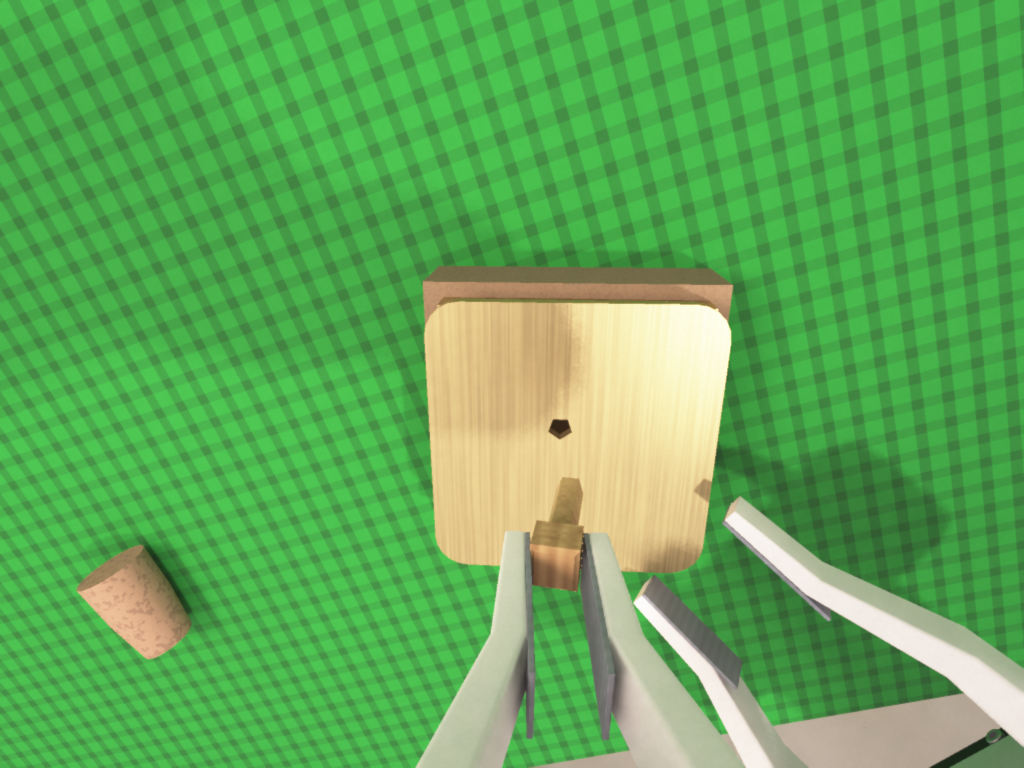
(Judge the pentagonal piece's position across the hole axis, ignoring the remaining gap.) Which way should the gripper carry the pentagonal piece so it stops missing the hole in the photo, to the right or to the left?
It should carry it to the left.
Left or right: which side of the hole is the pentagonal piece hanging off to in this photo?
right
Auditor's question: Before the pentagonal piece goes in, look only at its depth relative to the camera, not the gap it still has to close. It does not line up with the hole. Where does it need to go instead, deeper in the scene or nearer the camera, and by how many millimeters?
Nearer the camera, 1.1 mm
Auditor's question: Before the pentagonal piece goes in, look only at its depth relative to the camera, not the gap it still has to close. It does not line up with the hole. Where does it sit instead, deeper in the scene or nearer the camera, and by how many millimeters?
Deeper in the scene, 1.1 mm
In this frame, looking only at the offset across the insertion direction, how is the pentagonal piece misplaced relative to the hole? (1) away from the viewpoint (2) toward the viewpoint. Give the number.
1
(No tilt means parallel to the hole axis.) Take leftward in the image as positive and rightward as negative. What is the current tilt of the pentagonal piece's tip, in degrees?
-7°
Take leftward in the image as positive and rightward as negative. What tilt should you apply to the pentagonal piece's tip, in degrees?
7°
